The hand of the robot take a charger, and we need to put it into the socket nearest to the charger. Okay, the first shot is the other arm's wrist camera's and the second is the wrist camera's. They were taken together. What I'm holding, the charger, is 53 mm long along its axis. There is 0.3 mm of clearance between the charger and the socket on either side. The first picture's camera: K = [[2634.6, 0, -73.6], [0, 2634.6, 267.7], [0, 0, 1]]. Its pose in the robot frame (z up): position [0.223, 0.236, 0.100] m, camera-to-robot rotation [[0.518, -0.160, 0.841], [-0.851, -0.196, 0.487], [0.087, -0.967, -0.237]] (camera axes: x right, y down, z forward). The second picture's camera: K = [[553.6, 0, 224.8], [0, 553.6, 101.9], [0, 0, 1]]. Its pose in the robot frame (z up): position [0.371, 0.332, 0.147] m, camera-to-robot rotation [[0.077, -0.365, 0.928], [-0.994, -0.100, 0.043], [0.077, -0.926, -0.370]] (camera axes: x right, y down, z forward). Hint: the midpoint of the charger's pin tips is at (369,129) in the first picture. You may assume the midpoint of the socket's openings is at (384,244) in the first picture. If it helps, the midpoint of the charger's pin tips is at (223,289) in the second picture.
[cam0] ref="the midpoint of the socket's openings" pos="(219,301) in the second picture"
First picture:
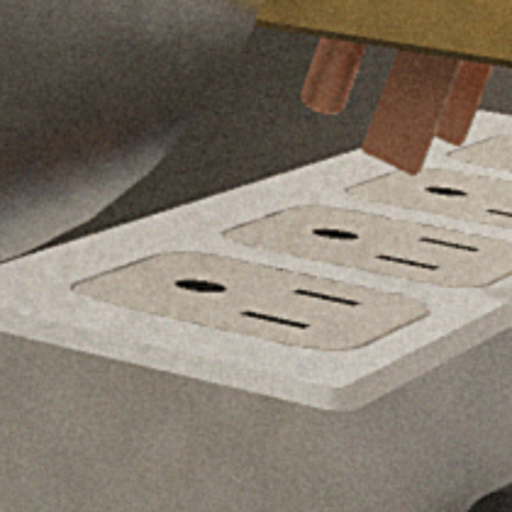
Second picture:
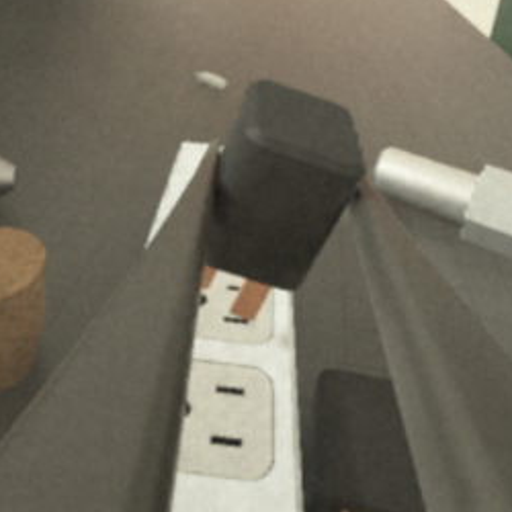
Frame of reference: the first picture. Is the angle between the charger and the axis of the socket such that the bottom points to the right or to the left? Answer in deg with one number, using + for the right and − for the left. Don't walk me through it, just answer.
-12

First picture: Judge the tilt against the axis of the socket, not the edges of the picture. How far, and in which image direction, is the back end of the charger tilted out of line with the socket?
12° to the right

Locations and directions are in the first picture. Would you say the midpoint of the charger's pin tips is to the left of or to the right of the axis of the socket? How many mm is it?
3.2 mm left

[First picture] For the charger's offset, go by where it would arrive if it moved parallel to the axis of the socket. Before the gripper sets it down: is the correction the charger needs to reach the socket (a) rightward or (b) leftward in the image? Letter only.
a

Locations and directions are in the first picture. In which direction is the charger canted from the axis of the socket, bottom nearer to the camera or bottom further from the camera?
Further

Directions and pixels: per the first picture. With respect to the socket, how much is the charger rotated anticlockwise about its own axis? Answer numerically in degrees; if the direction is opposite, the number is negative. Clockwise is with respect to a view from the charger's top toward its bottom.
1

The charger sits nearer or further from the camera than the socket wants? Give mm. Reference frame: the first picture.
Nearer, 11.7 mm.
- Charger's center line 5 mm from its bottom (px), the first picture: (384,86)
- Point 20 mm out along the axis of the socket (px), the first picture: (408,66)
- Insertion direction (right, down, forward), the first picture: [-0.09, 0.97, 0.24]
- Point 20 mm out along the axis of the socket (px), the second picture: (224,243)
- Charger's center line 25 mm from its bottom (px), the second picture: (258,218)
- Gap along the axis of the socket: 14.6 mm
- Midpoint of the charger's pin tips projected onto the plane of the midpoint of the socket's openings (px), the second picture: (219,334)
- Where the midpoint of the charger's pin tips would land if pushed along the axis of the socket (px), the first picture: (352,263)

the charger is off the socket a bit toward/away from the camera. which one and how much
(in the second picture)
toward, 12.1 mm
